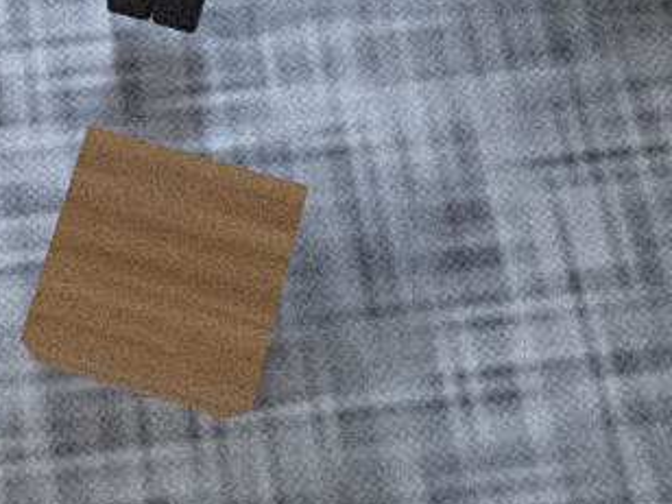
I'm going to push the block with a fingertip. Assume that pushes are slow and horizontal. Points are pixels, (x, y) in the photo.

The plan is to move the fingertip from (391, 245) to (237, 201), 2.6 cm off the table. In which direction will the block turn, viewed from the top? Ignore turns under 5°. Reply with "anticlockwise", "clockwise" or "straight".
anticlockwise
